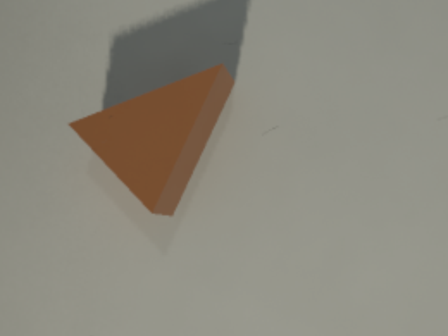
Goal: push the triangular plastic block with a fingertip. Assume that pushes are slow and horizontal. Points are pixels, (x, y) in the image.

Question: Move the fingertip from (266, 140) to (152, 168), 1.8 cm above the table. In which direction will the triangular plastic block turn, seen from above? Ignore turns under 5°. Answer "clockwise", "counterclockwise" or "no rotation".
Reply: clockwise
